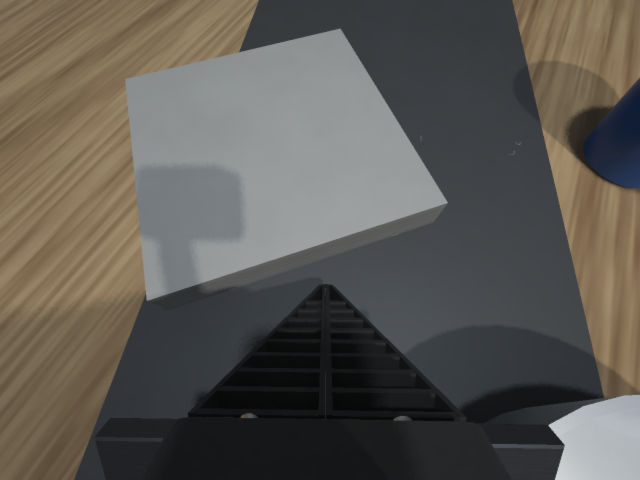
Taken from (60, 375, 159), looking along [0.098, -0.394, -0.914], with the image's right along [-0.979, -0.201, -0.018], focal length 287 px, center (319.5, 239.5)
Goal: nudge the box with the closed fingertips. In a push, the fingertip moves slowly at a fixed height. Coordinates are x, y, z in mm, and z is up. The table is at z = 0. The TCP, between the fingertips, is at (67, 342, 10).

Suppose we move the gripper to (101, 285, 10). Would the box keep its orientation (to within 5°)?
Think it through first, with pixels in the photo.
The push goes from (325, 295) to (289, 194).
In the photo, it goes mostly up.
The center of mass is at (269, 146).
The push's line passes through the center of mass.
Pushing up, through the center of mass, slides it with almost no turn.
Answer: Yes.

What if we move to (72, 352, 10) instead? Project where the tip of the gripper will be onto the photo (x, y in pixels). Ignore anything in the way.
(311, 313)

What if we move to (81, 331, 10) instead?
(303, 271)

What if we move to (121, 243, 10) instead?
(275, 137)

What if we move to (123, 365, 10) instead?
(209, 318)
